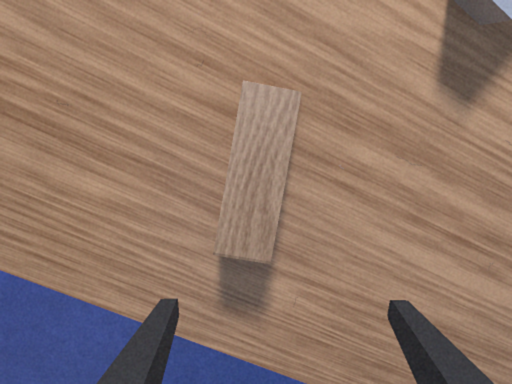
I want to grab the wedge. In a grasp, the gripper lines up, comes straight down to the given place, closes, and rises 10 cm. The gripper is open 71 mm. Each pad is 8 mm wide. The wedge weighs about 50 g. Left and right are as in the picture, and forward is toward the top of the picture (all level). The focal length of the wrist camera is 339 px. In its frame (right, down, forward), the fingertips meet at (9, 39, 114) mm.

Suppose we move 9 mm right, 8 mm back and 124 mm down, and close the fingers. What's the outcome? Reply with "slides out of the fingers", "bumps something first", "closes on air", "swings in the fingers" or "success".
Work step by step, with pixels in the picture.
Open fingertips: (230, 195) and (333, 195)
Their height above the table: 11 mm
Way in: a finger hits the wedge at (222, 208).
Answer: bumps something first
